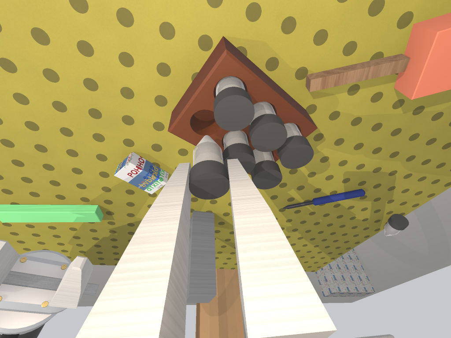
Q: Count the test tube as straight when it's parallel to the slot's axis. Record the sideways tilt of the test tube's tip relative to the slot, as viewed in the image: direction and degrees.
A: Left, 2°
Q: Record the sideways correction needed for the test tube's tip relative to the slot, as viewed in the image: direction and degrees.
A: Right, 2°
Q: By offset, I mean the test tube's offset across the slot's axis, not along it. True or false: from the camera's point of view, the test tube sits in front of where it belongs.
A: False
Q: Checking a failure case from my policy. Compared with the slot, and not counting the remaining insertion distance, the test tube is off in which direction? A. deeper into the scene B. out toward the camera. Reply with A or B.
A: A
